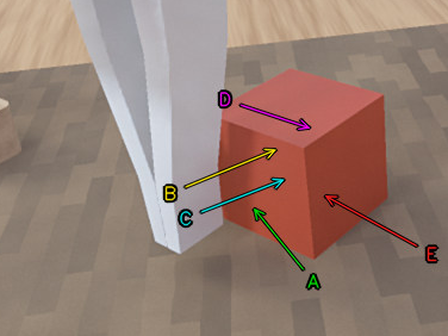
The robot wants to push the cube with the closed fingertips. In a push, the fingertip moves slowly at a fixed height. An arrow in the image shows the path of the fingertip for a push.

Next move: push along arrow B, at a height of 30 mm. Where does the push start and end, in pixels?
From (185, 187) to (274, 150)

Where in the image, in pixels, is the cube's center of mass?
(301, 157)

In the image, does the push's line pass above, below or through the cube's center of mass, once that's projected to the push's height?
Through it

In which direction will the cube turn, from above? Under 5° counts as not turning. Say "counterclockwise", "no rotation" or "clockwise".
no rotation
